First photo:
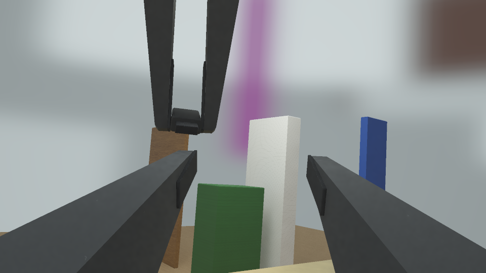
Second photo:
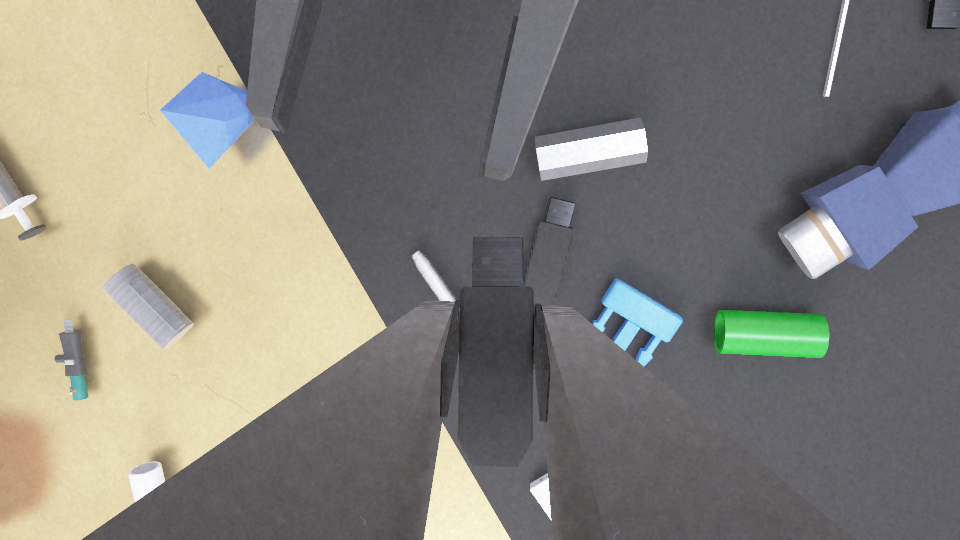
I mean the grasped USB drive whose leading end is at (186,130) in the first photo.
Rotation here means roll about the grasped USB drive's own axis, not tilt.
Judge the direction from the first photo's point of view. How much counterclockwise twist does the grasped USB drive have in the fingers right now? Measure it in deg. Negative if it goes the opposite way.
-4
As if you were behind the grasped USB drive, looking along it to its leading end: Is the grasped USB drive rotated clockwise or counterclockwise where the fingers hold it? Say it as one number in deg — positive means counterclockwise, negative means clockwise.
4
